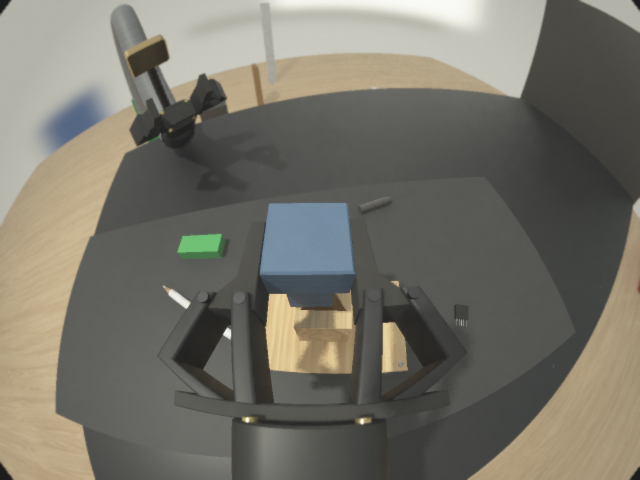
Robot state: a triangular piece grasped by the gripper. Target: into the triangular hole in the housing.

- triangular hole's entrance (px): (323, 298)
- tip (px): (311, 295)
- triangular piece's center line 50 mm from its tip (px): (308, 258)
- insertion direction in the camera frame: [0.02, 0.60, 0.80]
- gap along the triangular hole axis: 4.3 mm
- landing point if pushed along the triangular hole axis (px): (311, 298)
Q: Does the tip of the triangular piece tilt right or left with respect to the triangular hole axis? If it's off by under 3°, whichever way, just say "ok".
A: ok
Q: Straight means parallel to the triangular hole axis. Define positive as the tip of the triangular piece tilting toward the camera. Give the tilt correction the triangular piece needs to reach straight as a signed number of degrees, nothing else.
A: 2
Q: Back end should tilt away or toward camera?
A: away
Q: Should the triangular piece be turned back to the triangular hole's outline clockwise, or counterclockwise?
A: clockwise
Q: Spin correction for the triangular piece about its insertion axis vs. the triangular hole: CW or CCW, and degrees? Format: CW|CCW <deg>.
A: CW 3
